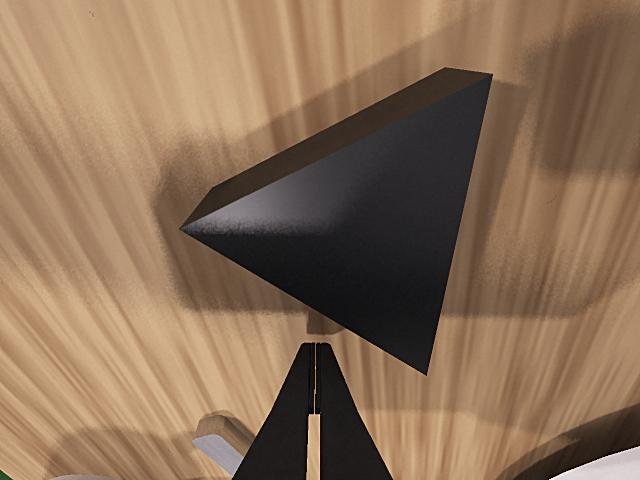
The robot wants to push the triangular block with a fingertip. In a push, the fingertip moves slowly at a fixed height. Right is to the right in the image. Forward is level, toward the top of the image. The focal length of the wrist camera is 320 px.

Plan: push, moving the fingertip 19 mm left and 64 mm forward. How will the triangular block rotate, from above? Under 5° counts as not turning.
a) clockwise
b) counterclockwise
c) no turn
a

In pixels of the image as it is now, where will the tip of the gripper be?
(247, 188)

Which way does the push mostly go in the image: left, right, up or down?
up

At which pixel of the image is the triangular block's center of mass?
(358, 228)

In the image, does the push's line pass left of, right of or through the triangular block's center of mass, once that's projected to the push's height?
Left of it
